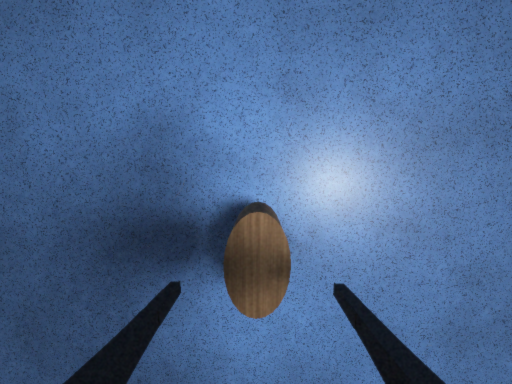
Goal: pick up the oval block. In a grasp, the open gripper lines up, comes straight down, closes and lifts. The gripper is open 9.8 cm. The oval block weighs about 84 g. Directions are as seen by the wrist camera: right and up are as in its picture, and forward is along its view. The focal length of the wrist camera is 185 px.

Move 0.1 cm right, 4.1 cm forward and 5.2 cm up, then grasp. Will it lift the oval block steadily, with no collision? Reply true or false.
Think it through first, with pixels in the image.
Open fingertips: [201, 202] and [315, 203]
Their height above the table: 1.4 cm
Way in: clear.
The fingers overlap it by 2.9 cm from their tips.
They meet a corner or a slope.
That's too steep for friction to hold.
Answer: false
